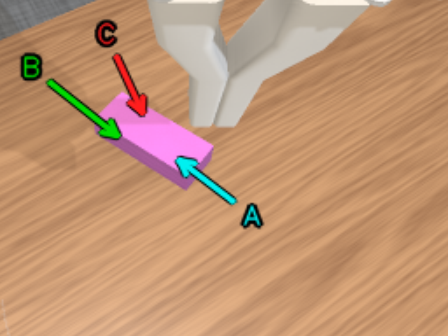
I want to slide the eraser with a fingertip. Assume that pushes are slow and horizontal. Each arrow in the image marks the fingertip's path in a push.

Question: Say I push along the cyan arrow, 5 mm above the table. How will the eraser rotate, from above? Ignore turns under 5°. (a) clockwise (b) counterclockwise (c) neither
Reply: c
